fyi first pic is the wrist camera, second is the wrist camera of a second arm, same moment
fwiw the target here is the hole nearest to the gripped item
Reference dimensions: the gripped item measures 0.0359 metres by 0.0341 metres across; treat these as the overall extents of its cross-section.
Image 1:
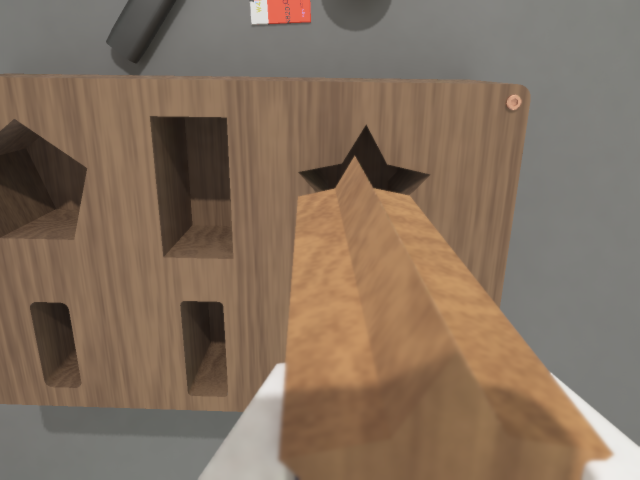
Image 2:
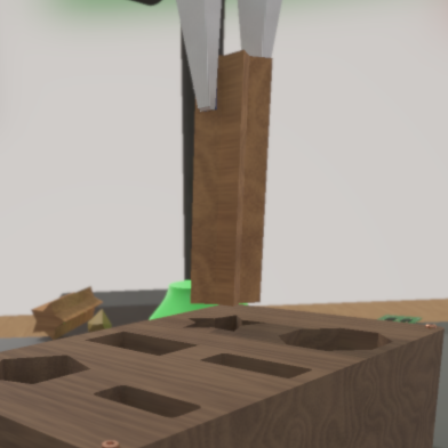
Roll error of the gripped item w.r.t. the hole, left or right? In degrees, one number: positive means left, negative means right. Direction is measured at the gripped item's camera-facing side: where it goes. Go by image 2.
-0.9
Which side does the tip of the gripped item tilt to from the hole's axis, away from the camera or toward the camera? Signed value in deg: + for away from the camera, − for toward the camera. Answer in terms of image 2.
-2.3
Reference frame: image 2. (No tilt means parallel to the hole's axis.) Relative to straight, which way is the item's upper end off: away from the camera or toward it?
Its upper end is off away from the camera.
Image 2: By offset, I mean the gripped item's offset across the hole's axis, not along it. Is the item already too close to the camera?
Yes
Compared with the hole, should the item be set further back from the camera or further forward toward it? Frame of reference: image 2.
Further back
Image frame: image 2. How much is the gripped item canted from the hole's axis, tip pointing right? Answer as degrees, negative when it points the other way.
-1.8
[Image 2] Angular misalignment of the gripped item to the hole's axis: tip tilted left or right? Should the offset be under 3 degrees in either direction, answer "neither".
neither
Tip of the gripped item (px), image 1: [353, 213]
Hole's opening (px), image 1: [363, 194]
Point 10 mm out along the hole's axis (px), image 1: [364, 201]
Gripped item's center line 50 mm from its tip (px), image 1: [372, 274]
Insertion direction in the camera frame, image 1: [0.03, -0.33, 0.94]
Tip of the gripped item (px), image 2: [222, 301]
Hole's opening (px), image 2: [221, 322]
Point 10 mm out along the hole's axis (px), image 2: [221, 303]
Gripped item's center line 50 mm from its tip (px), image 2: [226, 200]
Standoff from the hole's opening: 11.7 mm
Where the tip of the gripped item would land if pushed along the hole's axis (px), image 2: [222, 324]
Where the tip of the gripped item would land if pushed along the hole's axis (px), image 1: [352, 204]
